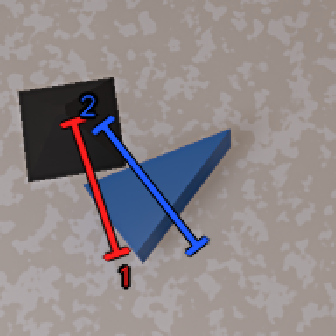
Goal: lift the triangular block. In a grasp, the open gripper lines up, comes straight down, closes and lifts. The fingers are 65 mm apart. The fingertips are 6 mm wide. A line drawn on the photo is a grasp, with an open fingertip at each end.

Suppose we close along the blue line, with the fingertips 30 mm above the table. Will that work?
No
